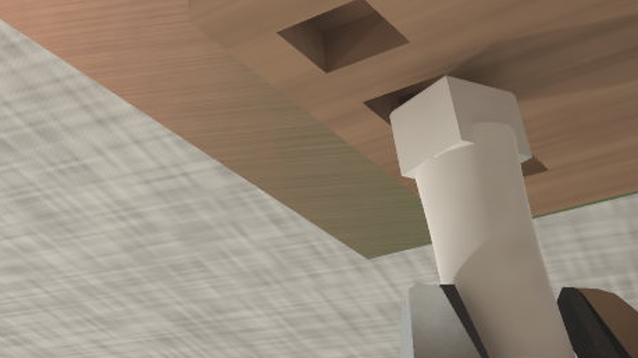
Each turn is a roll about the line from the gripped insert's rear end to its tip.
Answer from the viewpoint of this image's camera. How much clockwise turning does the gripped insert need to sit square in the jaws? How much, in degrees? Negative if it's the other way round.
-21
